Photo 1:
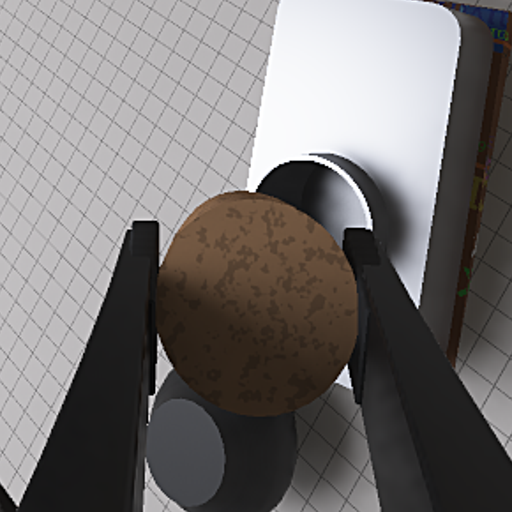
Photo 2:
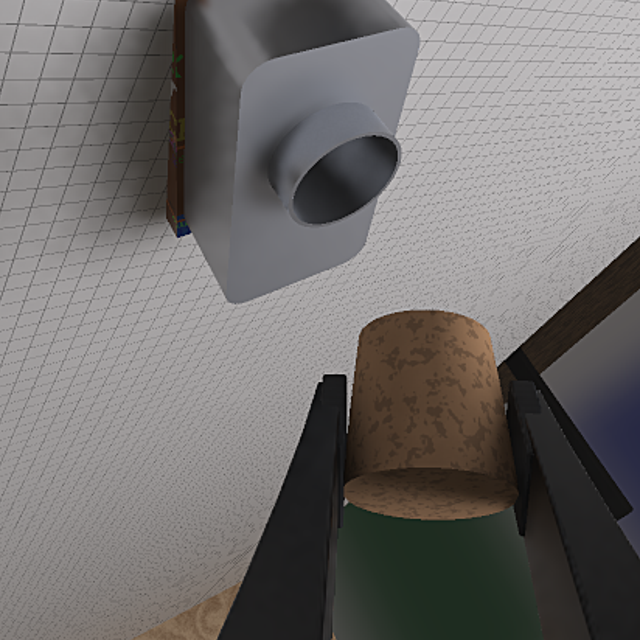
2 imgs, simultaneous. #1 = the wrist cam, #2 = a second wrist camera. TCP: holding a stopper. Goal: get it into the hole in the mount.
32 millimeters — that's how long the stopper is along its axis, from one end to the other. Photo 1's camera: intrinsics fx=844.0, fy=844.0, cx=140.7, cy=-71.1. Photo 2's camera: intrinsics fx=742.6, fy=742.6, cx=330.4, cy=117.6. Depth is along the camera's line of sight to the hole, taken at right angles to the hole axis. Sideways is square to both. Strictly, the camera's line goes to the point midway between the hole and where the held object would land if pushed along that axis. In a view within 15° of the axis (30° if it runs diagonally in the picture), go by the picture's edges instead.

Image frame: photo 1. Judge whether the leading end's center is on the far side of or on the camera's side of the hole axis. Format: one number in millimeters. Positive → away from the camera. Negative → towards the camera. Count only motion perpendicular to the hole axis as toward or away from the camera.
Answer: -7.1
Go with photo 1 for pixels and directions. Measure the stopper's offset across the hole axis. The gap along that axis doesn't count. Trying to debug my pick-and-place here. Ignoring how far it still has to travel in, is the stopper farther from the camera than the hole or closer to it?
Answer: Closer
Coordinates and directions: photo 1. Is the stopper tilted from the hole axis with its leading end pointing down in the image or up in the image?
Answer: up
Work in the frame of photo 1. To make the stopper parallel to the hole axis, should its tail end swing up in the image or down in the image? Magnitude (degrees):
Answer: up, 11.2°
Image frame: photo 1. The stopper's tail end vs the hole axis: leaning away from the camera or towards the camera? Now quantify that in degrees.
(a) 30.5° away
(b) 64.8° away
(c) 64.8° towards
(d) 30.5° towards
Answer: d
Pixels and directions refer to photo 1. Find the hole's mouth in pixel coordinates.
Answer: (306, 225)
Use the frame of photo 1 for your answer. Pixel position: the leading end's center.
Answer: (243, 264)
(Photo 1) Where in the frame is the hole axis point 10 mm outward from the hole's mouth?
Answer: (289, 229)
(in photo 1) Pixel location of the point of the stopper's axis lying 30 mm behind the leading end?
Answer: (255, 301)
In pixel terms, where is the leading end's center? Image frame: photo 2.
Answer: (424, 340)
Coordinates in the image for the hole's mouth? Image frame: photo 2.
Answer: (346, 181)
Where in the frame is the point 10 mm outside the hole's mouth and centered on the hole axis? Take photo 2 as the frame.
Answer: (365, 207)
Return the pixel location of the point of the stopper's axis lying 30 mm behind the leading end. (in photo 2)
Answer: (429, 483)
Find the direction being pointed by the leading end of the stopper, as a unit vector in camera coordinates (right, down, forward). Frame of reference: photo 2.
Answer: [0.05, -0.74, 0.67]
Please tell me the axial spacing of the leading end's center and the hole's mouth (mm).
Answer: 48.7 mm
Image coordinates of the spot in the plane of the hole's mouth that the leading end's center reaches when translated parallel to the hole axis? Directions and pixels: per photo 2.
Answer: (319, 190)
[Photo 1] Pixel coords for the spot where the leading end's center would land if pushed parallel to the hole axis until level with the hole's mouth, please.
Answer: (336, 235)
